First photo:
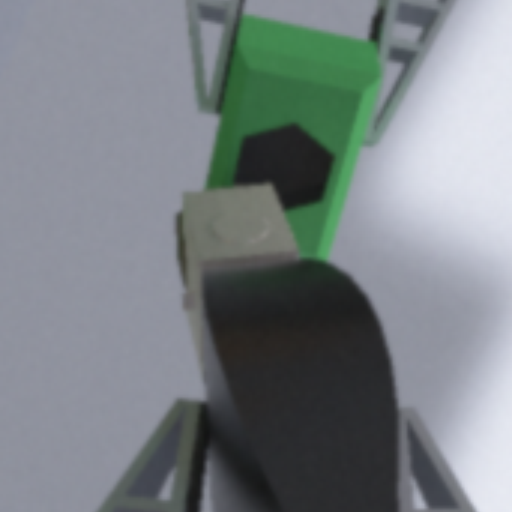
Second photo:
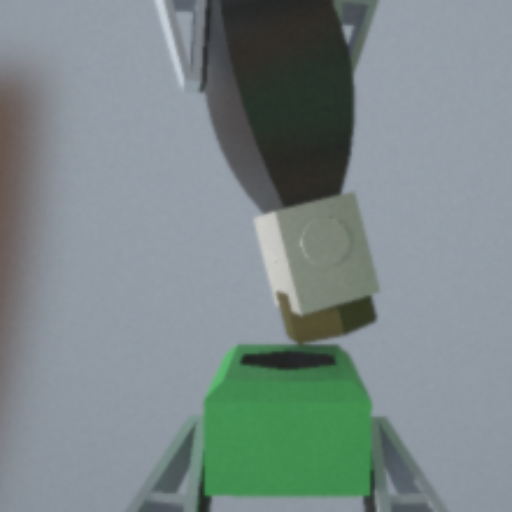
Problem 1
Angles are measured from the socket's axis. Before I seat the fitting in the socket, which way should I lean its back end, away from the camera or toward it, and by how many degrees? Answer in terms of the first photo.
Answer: Toward the camera, by 2 degrees.
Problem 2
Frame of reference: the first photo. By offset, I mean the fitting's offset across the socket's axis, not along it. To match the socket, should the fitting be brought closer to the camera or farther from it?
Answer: Closer
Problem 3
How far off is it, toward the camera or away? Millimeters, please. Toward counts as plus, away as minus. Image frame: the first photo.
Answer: -10.1 mm
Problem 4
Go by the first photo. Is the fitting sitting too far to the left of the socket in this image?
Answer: Yes
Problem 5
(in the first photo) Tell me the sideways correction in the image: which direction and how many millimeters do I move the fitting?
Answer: Right, 8.8 mm
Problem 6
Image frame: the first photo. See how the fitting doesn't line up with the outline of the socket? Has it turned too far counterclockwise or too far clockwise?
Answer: counterclockwise
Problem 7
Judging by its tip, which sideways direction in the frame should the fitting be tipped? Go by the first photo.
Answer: Right
